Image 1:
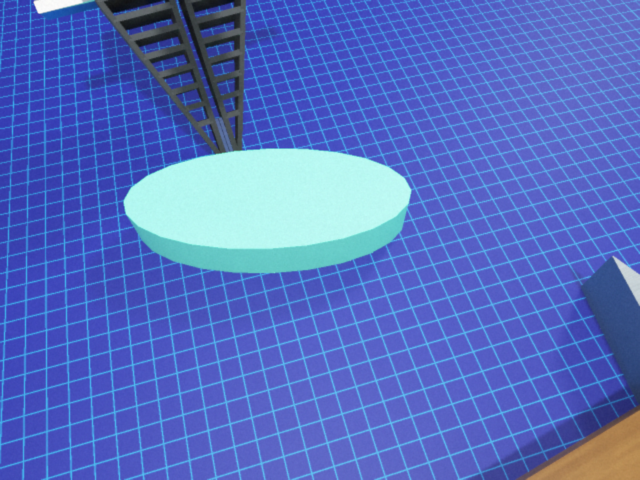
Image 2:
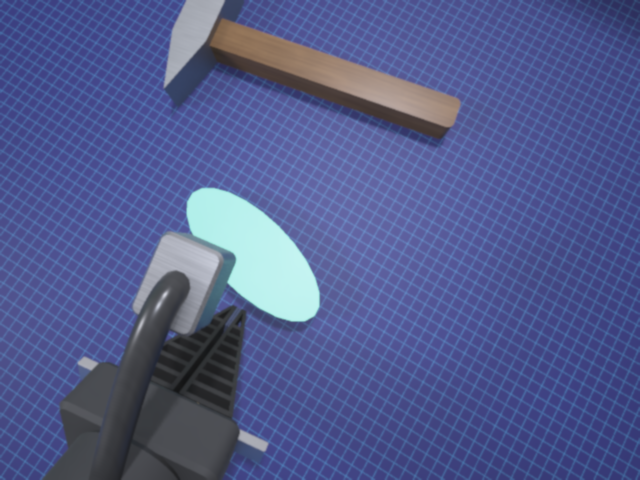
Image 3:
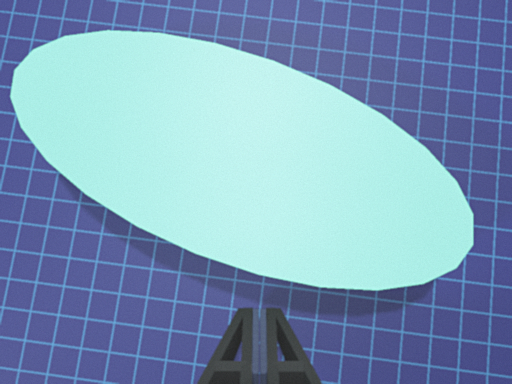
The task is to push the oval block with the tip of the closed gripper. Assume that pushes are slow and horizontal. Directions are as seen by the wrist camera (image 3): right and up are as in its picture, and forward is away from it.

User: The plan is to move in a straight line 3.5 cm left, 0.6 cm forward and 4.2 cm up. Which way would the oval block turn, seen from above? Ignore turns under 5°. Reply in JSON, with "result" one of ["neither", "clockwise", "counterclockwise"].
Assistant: {"result": "clockwise"}
